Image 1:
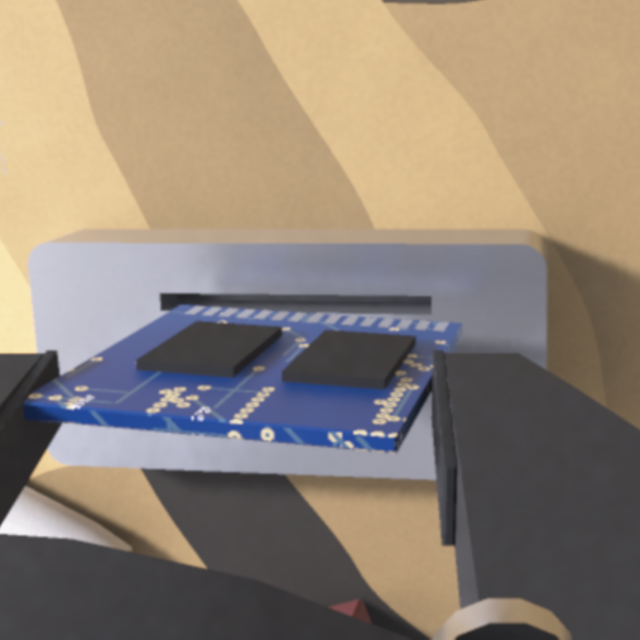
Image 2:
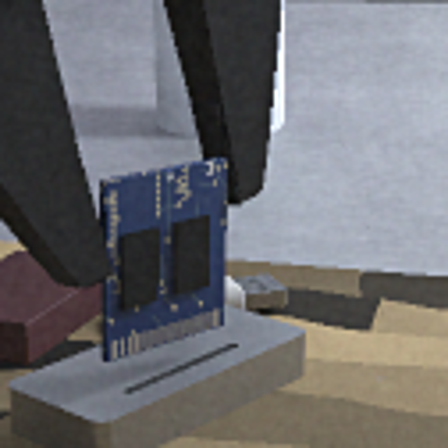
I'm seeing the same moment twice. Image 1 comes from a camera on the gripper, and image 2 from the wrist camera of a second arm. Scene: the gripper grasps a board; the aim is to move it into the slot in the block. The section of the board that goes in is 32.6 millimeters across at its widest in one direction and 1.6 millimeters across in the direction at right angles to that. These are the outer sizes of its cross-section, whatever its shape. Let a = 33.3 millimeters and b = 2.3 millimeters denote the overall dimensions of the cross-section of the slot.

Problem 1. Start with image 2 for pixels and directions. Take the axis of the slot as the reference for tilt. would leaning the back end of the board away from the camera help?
no

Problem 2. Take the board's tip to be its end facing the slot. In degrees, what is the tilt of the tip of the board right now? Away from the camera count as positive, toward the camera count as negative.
-2.0°

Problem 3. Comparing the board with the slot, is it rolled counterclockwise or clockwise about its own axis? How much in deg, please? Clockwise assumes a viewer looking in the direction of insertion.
2.3° clockwise

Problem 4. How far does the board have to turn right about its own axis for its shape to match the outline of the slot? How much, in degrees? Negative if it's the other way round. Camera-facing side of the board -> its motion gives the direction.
2.3

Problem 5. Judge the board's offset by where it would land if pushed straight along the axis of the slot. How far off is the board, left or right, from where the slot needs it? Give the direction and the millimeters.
3.4 mm left

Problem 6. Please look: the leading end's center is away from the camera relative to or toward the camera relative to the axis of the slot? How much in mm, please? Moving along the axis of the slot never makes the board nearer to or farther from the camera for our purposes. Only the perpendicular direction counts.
3.2 mm toward

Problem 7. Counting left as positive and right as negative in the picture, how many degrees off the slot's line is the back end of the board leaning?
-1.7°

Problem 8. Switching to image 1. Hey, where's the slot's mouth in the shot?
[292, 303]

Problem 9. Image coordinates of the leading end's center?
[318, 320]

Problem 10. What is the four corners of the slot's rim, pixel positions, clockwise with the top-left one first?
[159, 292], [431, 295], [432, 314], [160, 311]

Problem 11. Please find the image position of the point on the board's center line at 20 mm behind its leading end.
[260, 372]

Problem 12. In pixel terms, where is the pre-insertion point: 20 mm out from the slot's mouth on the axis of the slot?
[243, 349]

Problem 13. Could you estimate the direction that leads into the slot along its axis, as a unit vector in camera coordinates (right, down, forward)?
[0.17, -0.22, 0.96]

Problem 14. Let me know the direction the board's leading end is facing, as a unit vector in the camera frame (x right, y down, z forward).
[0.21, -0.22, 0.95]

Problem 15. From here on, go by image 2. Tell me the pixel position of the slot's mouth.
[182, 367]

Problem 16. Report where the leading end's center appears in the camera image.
[165, 342]

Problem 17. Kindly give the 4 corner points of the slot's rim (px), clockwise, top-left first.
[121, 391], [231, 343], [239, 345], [129, 394]

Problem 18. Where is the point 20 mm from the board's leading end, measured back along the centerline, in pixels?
[166, 245]

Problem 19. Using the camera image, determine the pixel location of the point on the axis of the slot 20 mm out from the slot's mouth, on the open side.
[181, 274]

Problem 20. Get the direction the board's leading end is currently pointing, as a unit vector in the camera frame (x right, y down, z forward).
[-0.03, 0.92, 0.39]

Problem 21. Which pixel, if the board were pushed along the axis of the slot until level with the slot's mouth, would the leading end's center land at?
[166, 374]

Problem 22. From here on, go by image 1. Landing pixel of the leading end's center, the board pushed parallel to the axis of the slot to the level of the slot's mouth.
[331, 305]

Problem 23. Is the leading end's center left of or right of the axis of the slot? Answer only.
Right

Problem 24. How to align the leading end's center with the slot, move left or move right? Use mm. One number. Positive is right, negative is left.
-4.7
